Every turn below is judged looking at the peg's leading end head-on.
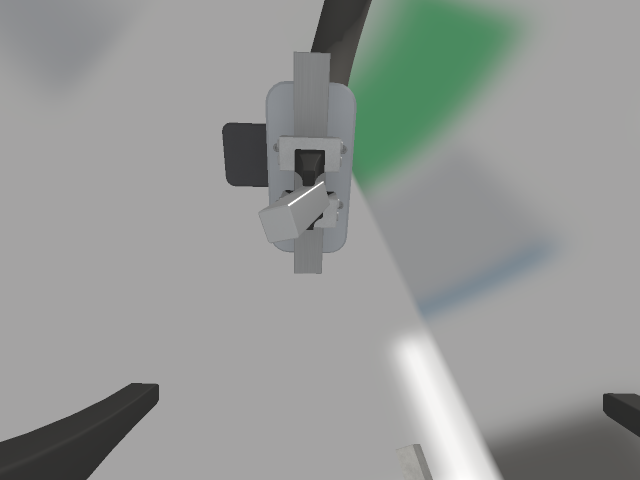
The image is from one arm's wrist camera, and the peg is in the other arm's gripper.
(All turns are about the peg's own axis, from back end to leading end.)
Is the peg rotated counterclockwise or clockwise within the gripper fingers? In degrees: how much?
Counterclockwise, 18.6°
